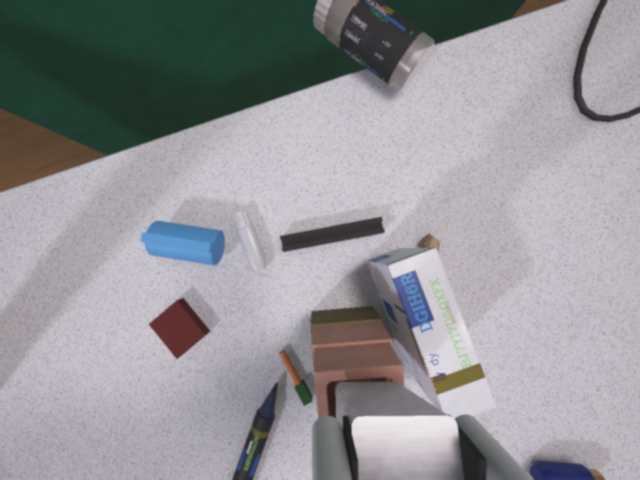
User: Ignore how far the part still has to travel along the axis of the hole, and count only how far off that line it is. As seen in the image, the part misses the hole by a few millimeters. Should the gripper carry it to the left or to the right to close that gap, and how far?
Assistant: To the left, 3.7 mm
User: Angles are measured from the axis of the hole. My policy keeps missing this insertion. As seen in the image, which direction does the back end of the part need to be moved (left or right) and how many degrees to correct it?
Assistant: Left, 7 degrees
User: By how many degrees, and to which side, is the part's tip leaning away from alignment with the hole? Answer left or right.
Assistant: 7 degrees, left
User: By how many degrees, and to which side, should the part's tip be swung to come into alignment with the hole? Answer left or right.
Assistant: 7 degrees, right
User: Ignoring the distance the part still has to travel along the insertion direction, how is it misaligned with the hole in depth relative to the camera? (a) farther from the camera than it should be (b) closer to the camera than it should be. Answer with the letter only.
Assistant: b
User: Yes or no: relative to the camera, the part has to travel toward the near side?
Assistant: No
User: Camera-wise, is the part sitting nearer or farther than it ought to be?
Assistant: nearer
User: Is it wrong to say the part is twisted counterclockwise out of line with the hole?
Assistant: Yes
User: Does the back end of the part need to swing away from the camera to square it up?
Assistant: Yes
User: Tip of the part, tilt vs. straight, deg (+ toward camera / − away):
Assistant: -18°
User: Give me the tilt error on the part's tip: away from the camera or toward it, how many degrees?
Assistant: Away from the camera, 18°
